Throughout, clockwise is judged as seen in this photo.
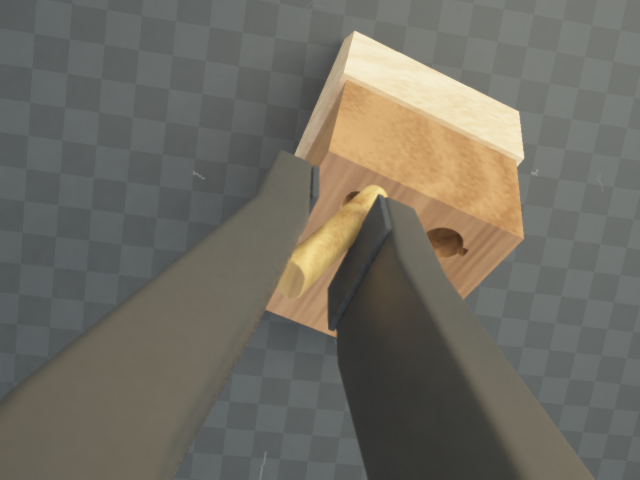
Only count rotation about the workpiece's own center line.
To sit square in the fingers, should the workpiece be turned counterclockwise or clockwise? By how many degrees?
10° clockwise
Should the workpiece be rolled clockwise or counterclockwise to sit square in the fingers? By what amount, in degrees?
10° clockwise
